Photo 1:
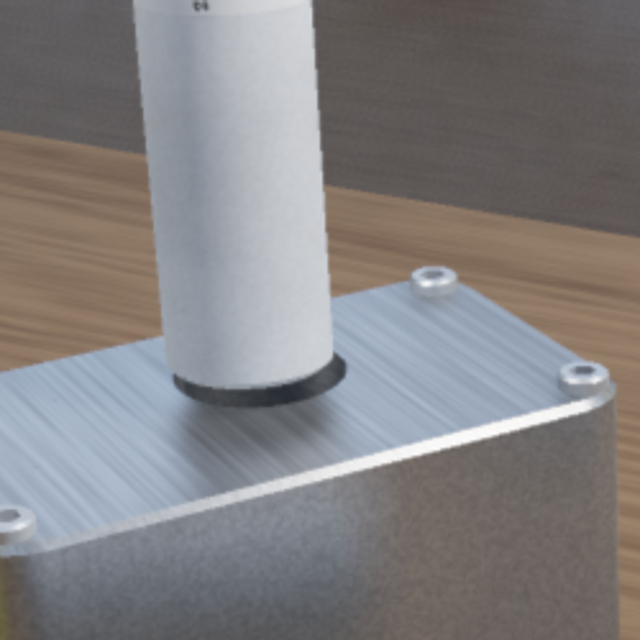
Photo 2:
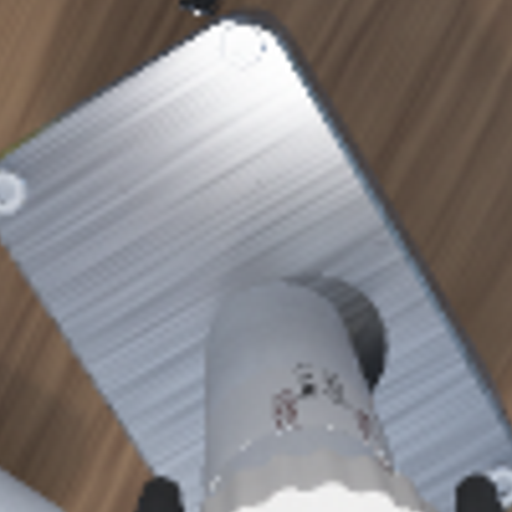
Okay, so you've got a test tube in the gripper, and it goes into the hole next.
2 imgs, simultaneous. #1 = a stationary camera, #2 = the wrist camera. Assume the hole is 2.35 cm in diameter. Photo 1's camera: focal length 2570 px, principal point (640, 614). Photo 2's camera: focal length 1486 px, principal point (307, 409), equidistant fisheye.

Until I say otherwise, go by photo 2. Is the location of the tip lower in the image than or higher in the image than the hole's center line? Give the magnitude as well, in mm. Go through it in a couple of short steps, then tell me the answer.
Tip at (277, 351), hole at (312, 348)
Gap along the axis ≈ 3.6 mm
Pushed straight in, it lands at (278, 345)
Its miss has a component of 3.0 px up in the image
Scale that way ≈ 6.24 px/mm
Offset = 3.0 / 6.24 = 0.5 mm
Answer: higher, 0.5 mm
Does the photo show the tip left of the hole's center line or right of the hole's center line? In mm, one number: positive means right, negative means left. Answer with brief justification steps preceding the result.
Tip at (277, 351), hole at (312, 348)
Gap along the axis ≈ 3.6 mm
Pushed straight in, it lands at (278, 345)
Its miss has a component of 34.1 px left
Scale that way ≈ 6.45 px/mm
Offset = 34.1 / 6.45 = 5.3 mm
Answer: -5.3
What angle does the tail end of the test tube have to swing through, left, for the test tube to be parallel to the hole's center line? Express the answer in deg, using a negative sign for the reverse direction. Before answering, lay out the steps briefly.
Tip at (277, 351)
50 mm back along its center line: (295, 457)
If it were straight, that would be at (267, 457)
The difference has a component of 27.3 px right
At about 8.29 px/mm, that's 27.3 / 8.29 = 3.3 mm
Its tail end leans asin(3.3 / 50) = 4° that way, so its tip points left
Answer: 4
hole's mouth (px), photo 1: (260, 372)
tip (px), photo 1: (250, 363)
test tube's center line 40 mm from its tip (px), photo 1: (227, 63)
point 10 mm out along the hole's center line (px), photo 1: (254, 303)
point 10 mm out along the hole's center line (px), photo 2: (312, 365)
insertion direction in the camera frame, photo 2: [0.00, -0.29, 0.96]
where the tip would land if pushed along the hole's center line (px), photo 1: (252, 388)
